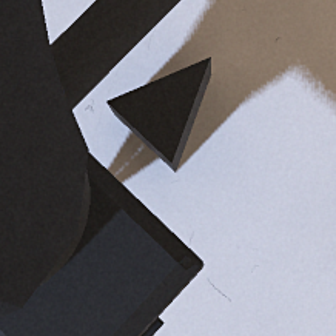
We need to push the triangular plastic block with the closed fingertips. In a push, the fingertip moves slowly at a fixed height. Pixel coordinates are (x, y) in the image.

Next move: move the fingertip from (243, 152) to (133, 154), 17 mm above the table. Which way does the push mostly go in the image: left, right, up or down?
left

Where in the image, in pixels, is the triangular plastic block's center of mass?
(165, 113)

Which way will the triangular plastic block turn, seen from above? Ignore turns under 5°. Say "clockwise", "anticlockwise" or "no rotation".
clockwise
